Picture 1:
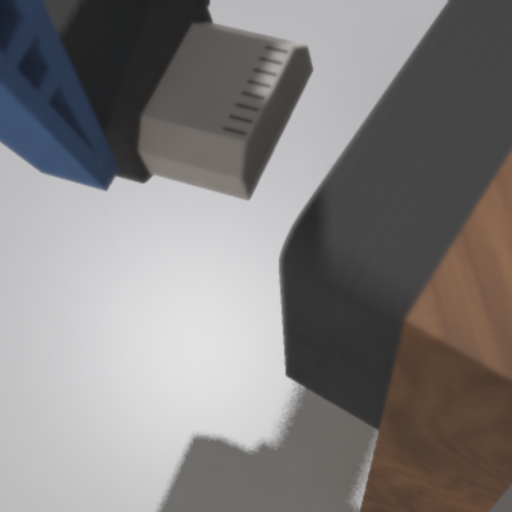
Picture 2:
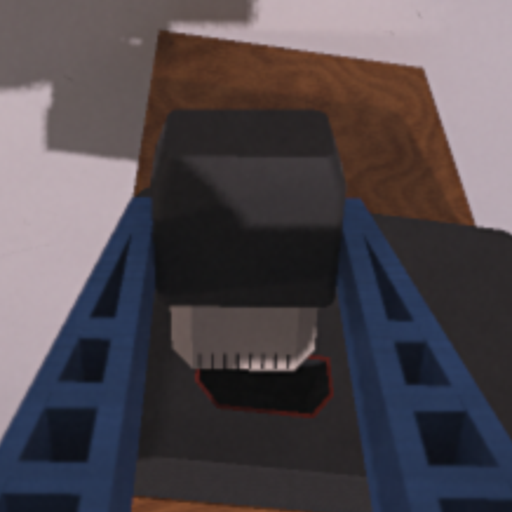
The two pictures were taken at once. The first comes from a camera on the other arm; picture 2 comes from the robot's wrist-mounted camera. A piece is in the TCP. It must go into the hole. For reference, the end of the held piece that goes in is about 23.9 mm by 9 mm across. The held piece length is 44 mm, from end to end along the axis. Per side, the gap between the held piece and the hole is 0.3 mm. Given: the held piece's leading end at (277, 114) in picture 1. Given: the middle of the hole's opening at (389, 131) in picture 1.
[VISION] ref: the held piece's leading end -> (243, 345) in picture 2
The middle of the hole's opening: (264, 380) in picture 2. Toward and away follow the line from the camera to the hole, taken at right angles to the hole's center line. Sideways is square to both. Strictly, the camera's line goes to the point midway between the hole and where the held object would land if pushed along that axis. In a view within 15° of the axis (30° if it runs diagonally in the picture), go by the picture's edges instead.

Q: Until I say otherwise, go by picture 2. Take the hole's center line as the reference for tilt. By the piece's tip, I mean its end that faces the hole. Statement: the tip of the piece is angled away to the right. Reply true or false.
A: true
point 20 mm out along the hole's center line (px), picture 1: (269, 66)
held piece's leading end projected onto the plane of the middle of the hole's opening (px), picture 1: (365, 162)
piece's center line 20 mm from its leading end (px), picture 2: (245, 258)
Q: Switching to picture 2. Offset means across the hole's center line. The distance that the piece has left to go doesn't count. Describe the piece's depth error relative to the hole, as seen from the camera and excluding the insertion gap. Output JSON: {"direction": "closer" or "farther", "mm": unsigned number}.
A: {"direction": "closer", "mm": 3.8}
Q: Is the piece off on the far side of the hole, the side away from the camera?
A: No
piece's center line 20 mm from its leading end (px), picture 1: (152, 83)
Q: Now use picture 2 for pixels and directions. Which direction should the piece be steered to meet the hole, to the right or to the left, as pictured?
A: It should be steered to the right.
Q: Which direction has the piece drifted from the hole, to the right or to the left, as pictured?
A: It has drifted to the left.
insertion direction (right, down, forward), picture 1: [0.86, 0.49, -0.14]
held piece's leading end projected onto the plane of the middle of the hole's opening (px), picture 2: (228, 383)
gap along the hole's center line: 1.44 cm
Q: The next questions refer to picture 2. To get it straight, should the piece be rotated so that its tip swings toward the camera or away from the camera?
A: Away from the camera
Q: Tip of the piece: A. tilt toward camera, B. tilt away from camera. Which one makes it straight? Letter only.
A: B
